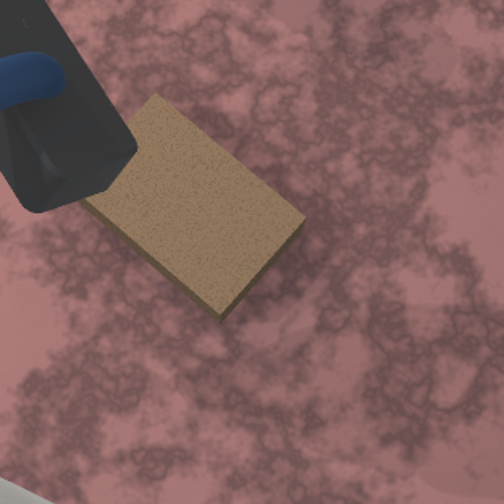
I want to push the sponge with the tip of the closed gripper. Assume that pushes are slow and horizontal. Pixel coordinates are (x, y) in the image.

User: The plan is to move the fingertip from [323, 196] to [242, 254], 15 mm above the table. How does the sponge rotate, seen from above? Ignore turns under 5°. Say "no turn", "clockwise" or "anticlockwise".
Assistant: clockwise
